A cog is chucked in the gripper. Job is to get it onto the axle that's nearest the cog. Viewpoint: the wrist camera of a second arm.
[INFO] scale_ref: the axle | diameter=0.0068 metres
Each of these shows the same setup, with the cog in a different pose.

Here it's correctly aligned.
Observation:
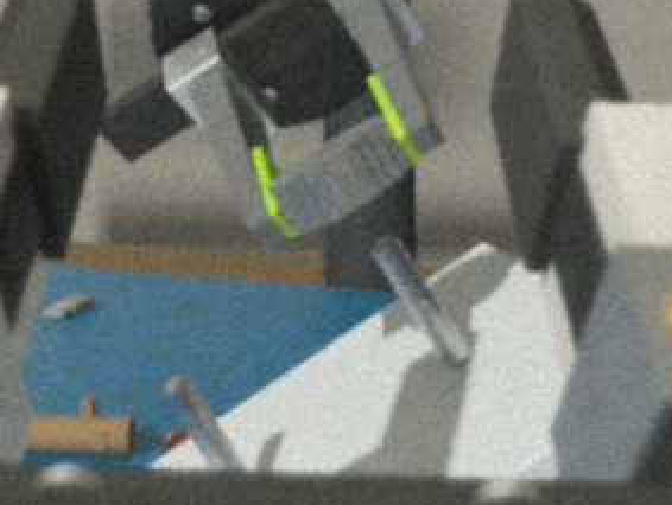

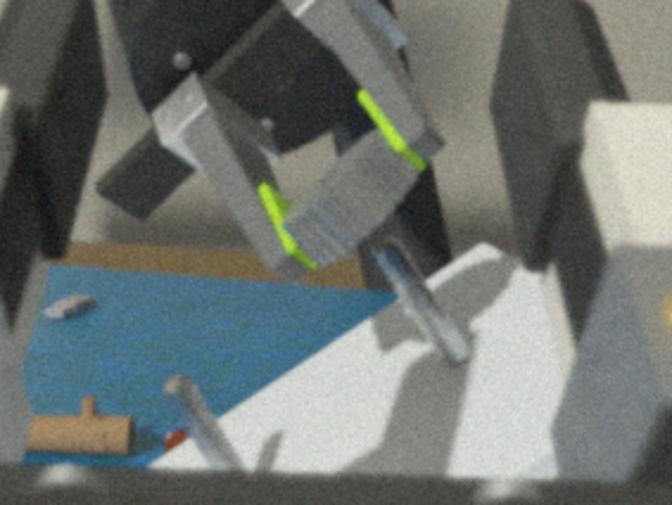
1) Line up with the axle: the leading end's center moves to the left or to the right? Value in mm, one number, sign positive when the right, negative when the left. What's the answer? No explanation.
0
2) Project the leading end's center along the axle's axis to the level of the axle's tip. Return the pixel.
[384, 242]
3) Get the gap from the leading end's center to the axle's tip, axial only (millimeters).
7 mm

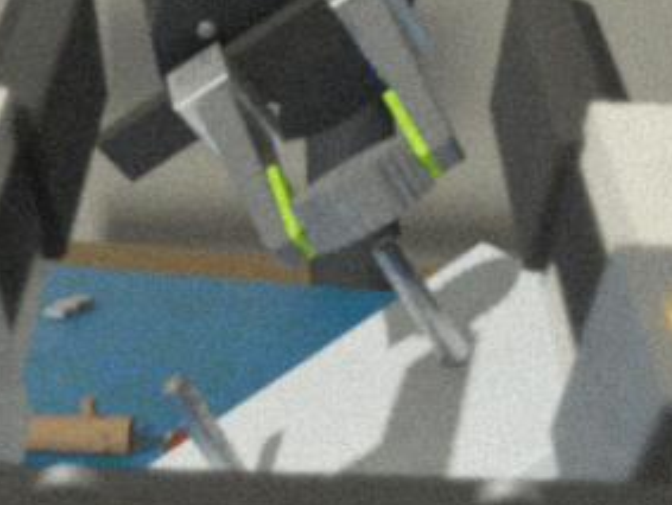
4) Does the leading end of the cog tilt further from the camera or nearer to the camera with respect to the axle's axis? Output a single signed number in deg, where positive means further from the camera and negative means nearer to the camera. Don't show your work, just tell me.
-2
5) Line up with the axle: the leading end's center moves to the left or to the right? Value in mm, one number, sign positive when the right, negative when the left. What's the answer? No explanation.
-2
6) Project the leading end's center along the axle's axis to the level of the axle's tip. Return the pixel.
[389, 239]
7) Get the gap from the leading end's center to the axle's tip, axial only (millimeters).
6 mm

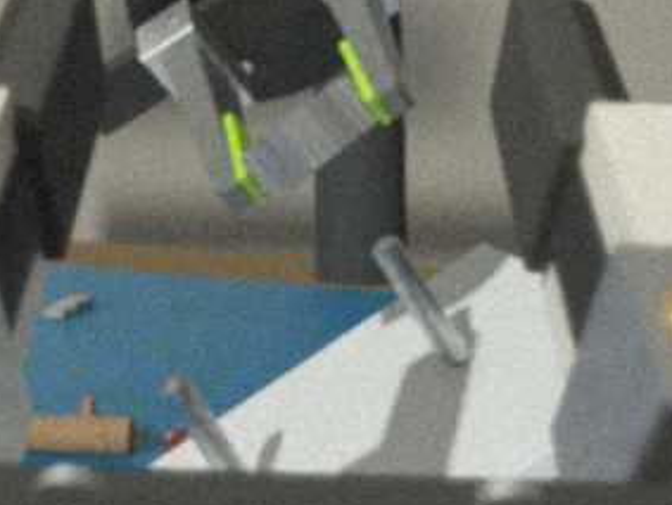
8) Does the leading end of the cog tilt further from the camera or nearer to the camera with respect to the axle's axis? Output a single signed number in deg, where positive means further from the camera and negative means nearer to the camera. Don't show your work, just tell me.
-7
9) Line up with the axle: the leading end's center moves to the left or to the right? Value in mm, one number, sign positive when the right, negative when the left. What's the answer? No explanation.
1
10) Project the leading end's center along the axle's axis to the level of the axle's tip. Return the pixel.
[380, 243]
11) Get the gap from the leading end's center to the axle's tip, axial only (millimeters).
22 mm

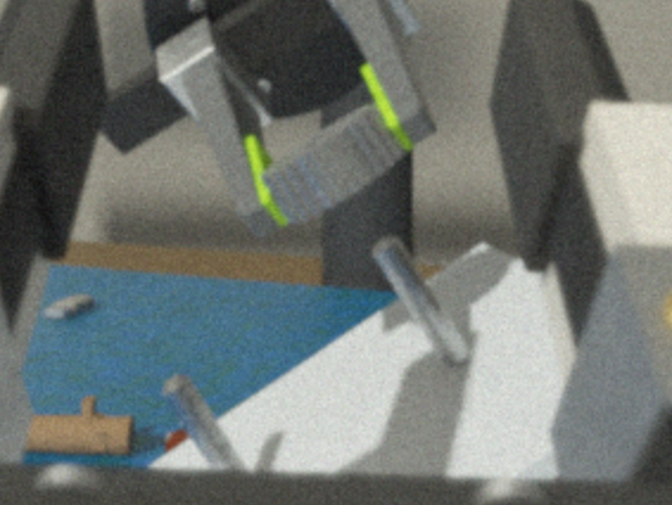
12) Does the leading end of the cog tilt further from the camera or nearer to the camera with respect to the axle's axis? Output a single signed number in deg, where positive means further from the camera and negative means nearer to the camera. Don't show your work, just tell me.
0
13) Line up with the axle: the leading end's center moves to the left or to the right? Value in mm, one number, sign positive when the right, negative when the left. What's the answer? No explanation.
0
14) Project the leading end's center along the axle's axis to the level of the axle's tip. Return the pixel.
[382, 241]
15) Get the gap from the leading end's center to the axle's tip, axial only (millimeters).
15 mm
